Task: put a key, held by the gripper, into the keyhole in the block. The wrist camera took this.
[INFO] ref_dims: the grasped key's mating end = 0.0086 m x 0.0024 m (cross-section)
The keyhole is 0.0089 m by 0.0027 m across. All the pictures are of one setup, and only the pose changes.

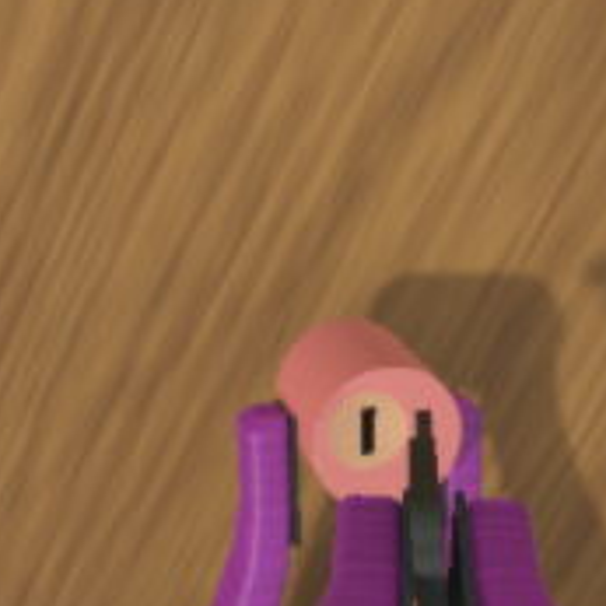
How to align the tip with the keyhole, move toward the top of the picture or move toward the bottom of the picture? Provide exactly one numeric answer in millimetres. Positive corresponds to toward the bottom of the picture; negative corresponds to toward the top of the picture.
12.4

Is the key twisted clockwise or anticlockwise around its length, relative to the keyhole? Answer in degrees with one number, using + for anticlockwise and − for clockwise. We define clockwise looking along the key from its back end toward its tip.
7.3

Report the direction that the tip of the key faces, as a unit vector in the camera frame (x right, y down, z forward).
[0.01, -0.43, 0.90]

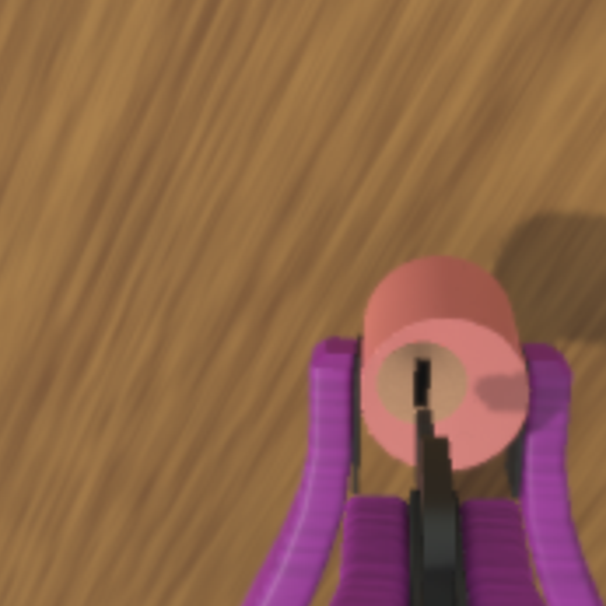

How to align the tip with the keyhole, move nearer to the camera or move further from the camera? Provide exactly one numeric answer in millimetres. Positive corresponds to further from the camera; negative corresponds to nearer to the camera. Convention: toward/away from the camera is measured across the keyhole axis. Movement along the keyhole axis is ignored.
0.0

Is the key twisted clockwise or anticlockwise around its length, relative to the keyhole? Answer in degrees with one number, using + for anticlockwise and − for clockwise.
0.0

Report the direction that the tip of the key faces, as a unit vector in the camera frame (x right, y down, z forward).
[0.01, -0.43, 0.90]

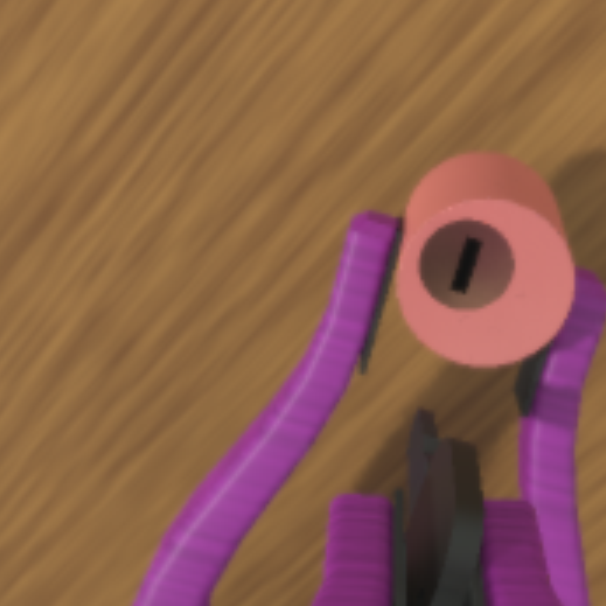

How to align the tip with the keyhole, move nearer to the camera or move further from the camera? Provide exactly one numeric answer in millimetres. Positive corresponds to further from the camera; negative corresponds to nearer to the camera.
-20.1

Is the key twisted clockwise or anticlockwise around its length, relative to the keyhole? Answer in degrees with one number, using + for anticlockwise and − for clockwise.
-1.8

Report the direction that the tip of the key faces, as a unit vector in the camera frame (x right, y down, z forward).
[0.01, -0.43, 0.90]

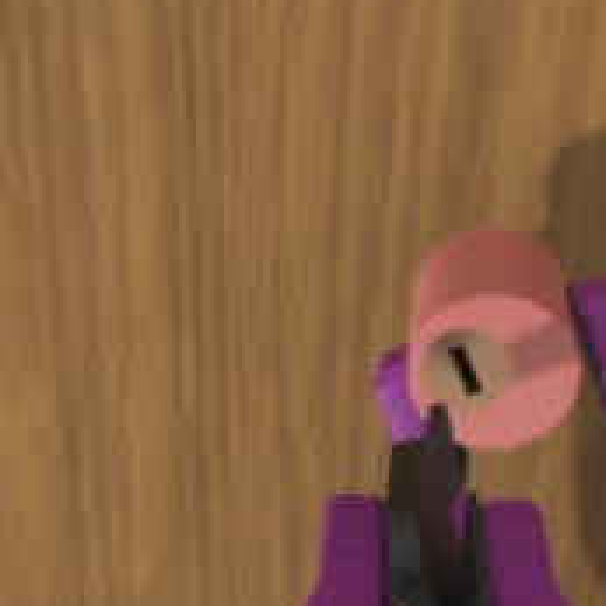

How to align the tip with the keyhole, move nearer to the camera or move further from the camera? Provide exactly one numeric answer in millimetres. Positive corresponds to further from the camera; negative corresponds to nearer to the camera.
-1.6

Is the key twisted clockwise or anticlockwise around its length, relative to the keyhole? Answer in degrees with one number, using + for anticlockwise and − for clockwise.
-5.7

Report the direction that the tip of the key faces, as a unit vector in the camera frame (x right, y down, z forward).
[0.06, -0.45, 0.89]

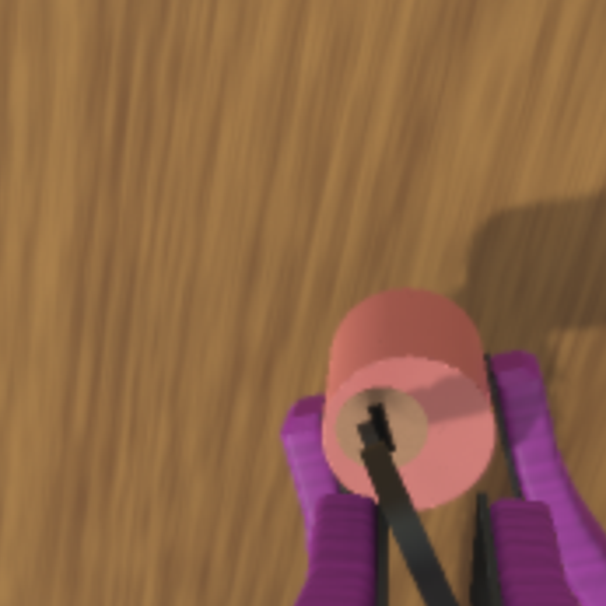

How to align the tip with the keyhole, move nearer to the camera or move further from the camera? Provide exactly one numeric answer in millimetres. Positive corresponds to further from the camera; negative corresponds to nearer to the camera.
2.9

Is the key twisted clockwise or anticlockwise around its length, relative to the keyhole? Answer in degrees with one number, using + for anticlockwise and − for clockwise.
7.5

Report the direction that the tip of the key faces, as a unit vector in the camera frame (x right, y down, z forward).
[-0.19, -0.37, 0.91]
